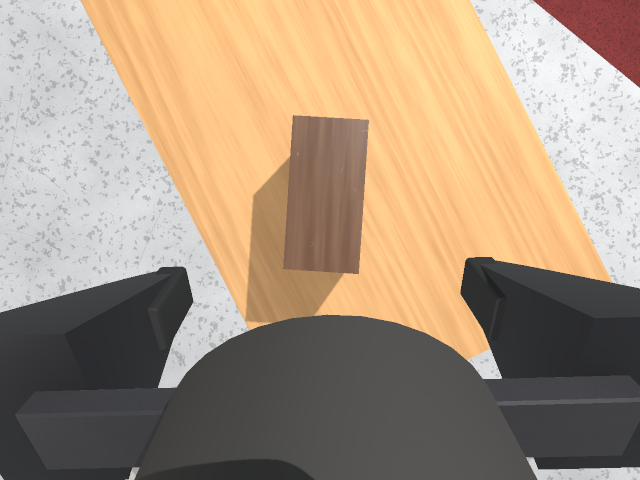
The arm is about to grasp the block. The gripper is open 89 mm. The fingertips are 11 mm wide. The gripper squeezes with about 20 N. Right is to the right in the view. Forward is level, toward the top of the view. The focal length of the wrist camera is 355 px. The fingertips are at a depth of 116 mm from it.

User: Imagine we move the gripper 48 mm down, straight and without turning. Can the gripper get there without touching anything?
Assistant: Yes
